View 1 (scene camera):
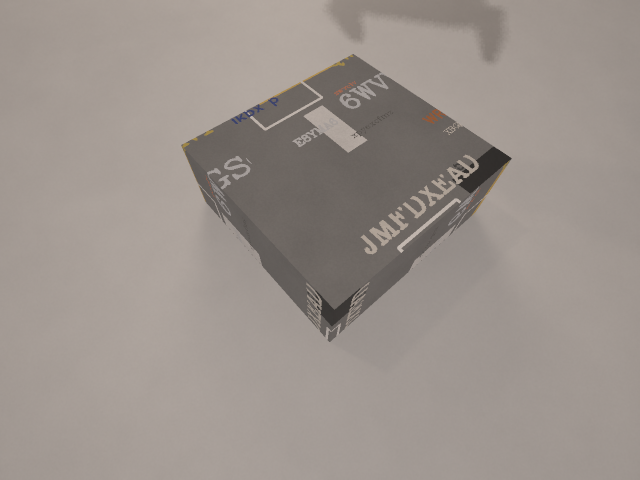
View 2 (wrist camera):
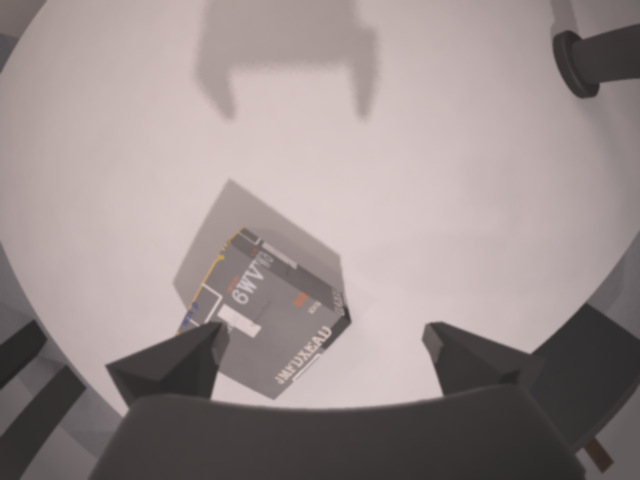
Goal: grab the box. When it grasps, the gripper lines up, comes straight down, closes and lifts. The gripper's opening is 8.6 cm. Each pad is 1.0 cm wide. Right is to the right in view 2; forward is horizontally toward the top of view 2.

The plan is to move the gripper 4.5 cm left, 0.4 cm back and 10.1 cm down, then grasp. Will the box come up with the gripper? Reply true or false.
false

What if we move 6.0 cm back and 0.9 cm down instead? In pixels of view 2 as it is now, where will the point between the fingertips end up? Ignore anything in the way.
(325, 406)

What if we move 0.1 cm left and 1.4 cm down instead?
(325, 319)
